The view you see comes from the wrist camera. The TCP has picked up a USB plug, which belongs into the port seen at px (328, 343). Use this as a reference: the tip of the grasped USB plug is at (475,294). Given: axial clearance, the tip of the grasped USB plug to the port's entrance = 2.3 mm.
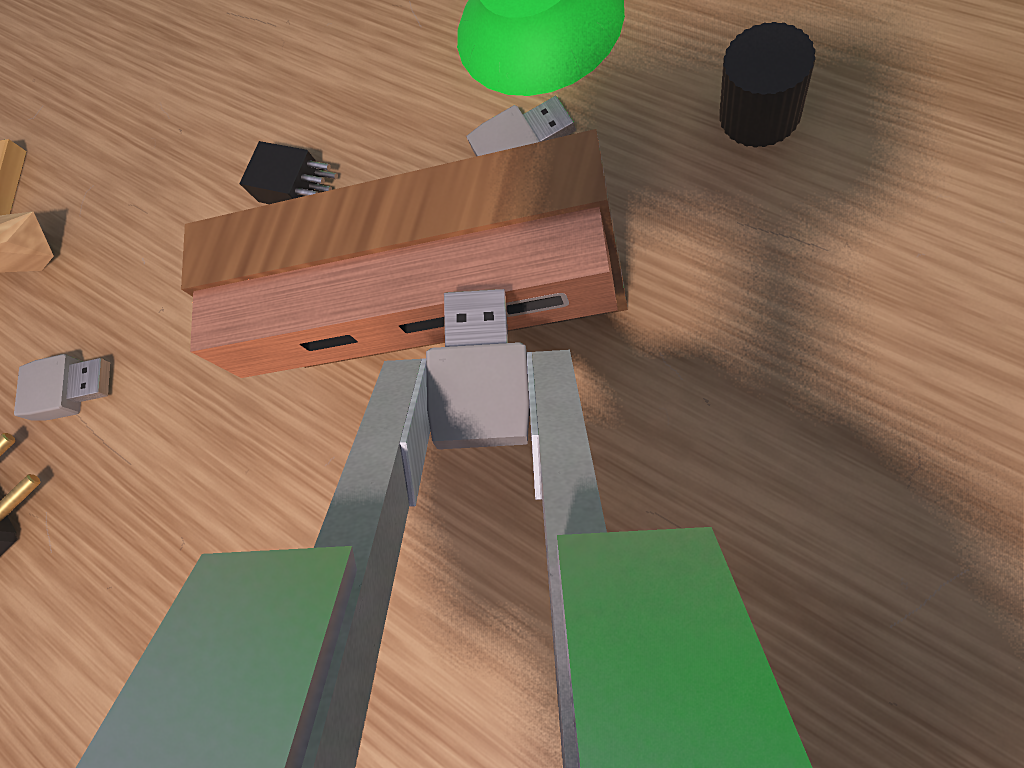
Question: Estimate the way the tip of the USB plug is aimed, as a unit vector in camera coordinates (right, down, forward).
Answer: [-0.05, -0.96, 0.28]

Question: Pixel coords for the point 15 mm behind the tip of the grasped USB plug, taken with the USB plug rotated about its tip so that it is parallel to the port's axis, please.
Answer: (481,365)

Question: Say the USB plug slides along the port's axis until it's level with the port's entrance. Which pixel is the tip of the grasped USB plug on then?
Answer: (474,284)

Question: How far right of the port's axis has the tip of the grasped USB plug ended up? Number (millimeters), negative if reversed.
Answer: 31.1

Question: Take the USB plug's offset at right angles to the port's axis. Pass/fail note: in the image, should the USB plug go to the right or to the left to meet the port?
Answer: To the left

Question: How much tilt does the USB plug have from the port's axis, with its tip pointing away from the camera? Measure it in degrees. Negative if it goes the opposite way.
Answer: -2

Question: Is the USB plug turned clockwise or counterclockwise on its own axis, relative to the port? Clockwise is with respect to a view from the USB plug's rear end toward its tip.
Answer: clockwise

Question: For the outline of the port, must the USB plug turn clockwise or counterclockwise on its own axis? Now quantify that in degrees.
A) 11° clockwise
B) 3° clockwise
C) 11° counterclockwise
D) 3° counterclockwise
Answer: C

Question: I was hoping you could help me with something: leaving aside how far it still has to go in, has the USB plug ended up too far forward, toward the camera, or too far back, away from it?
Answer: forward
